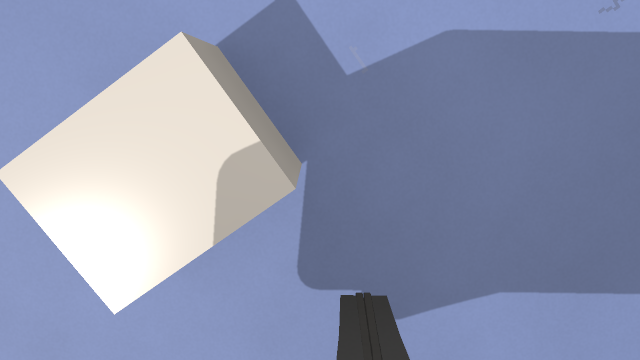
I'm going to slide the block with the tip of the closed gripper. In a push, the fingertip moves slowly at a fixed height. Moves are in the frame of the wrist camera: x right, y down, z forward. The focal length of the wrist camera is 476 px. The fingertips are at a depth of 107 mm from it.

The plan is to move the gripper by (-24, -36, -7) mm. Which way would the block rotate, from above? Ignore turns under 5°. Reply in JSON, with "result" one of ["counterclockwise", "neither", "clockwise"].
{"result": "counterclockwise"}

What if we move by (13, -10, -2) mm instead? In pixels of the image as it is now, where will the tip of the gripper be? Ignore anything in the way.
(422, 275)

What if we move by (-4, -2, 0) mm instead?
(343, 311)

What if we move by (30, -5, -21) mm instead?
(533, 325)
